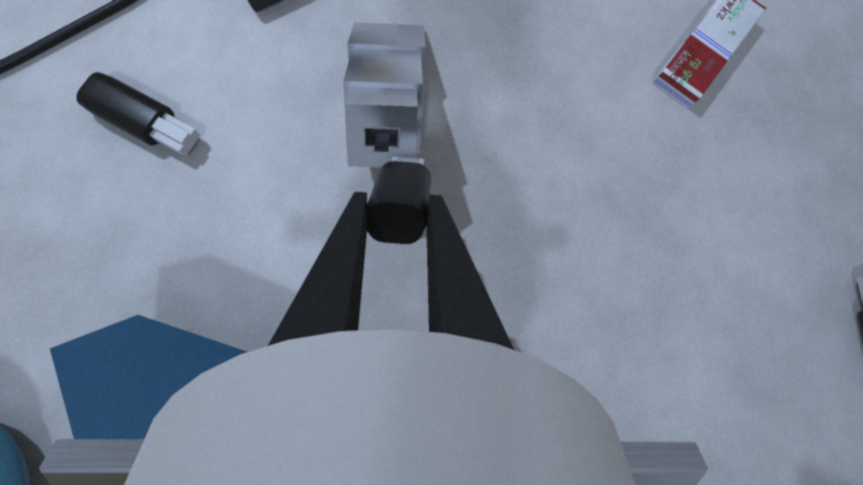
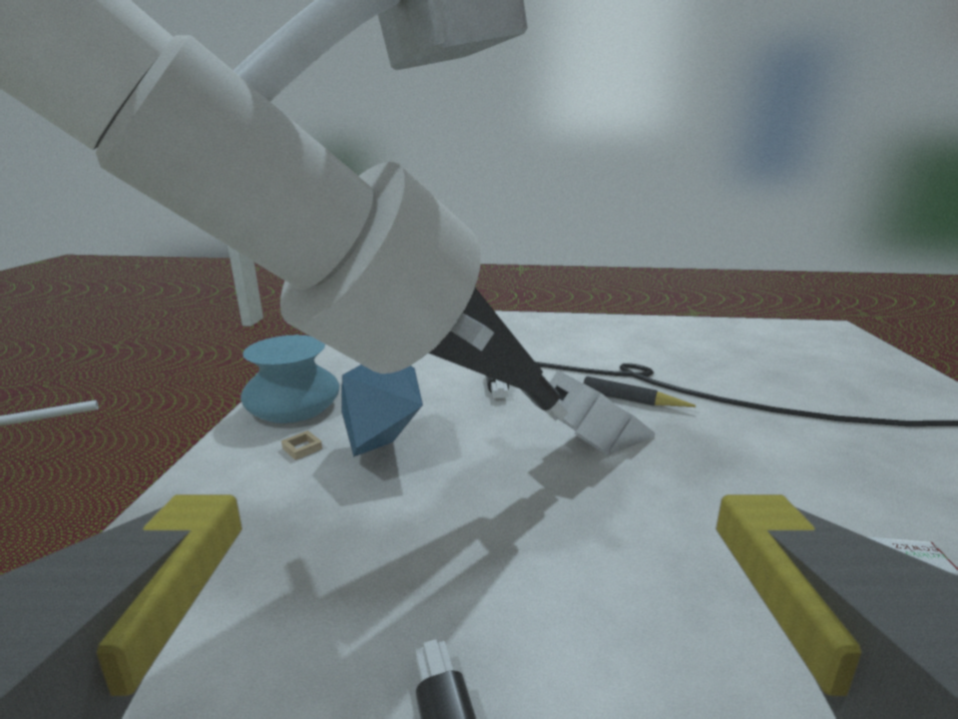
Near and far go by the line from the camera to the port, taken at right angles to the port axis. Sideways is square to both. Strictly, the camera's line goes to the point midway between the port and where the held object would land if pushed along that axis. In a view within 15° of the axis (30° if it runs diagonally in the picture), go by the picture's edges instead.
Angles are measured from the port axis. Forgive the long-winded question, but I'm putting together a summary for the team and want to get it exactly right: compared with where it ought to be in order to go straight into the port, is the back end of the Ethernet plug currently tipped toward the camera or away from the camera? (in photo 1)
Toward

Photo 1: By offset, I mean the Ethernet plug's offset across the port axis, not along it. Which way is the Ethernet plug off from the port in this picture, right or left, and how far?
Right, 10.2 mm

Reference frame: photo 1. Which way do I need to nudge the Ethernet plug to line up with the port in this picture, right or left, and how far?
Left, 10.2 mm

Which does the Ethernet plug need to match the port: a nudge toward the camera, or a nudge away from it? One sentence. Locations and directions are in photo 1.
It needs a nudge toward the camera.

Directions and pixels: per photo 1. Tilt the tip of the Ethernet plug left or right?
Left

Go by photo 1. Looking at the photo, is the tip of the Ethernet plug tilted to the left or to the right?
To the right.

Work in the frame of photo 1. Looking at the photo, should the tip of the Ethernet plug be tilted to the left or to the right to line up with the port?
To the left.
